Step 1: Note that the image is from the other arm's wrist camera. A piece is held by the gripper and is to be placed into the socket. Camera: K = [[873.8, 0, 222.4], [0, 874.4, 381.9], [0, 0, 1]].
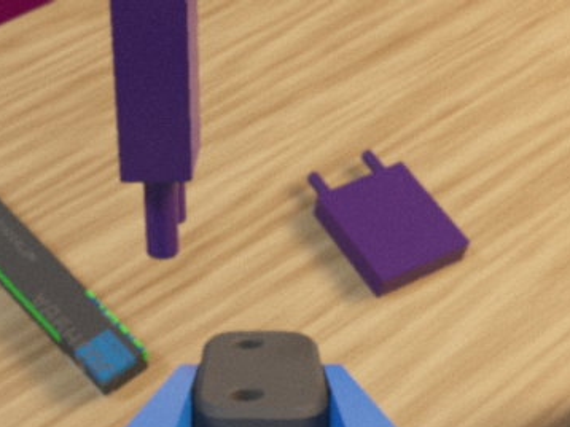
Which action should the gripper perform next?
Move the piece 14.1 mm to the right and 1.2 mm nearer to the camera. Then push it straight in.
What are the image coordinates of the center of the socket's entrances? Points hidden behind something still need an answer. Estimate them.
(246, 366)
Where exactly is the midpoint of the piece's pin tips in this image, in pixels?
(168, 238)
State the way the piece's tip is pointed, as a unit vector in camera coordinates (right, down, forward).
[0.01, 0.92, 0.38]
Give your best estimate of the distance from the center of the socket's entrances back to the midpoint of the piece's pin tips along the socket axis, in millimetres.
24.7 mm
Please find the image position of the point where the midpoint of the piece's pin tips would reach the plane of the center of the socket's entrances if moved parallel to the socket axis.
(173, 365)
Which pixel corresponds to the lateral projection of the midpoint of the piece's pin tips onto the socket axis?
(246, 238)
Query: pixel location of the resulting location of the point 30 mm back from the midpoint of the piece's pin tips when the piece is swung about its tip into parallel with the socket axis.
(161, 61)
